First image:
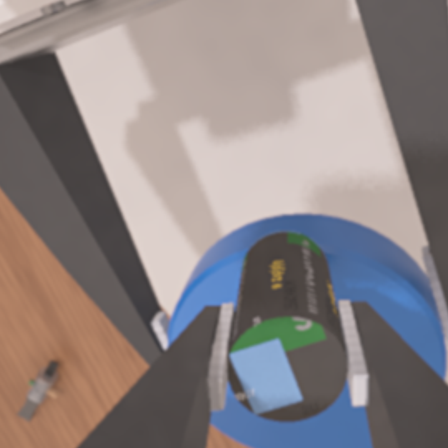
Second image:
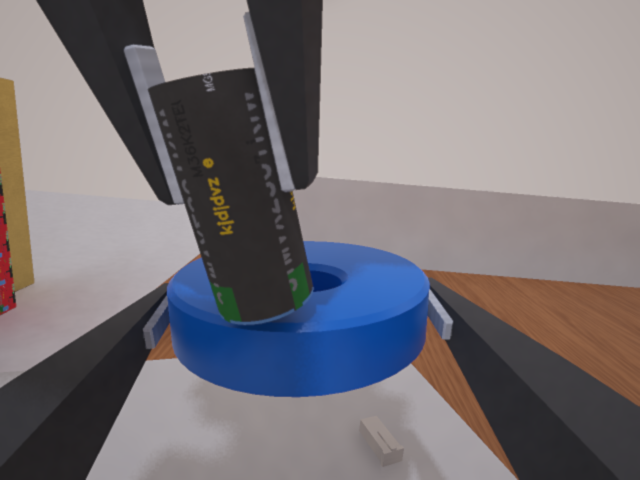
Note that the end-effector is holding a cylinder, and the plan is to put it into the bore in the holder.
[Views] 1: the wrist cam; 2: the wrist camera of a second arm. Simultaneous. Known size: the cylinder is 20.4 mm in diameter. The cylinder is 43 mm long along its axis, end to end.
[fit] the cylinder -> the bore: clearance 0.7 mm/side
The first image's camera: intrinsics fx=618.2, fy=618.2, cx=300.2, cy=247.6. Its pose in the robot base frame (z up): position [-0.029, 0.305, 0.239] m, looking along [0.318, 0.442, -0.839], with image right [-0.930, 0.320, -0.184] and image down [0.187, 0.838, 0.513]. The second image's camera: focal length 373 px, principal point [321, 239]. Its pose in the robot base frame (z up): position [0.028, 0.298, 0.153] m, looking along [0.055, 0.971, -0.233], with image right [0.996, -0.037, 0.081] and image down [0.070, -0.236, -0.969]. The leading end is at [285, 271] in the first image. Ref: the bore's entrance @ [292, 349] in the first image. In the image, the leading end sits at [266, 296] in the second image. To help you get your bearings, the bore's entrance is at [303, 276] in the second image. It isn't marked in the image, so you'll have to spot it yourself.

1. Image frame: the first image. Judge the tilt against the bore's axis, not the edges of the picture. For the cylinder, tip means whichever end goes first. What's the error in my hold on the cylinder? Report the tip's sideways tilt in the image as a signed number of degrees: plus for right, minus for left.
-6°
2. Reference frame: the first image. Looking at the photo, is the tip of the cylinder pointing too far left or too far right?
It's pointing too far left.
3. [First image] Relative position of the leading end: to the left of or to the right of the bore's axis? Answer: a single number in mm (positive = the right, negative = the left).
-5.6
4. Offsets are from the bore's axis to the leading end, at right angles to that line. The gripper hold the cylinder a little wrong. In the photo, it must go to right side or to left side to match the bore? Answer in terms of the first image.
Right side
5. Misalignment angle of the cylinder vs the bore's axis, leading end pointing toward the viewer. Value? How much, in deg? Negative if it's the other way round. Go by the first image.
-11
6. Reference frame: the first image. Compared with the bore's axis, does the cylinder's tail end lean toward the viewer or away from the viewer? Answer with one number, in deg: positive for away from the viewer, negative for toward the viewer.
-11
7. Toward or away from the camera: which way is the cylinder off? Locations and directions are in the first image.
Toward the camera
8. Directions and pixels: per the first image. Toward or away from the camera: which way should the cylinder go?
Away from the camera
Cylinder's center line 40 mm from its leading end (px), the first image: [287, 361]
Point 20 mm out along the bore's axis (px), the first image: [282, 404]
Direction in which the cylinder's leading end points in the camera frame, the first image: [-0.03, -0.35, 0.94]
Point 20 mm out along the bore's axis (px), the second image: [302, 205]
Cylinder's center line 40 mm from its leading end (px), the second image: [214, 100]
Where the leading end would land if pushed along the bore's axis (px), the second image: [267, 314]
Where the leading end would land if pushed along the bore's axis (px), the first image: [287, 262]
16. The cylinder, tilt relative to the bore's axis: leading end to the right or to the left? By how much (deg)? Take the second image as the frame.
Right, 11°
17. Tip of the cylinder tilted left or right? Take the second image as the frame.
Right
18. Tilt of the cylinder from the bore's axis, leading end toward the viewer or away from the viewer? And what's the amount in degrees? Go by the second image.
Away, 6°
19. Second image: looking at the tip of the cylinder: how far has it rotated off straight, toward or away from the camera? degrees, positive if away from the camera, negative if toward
+6°
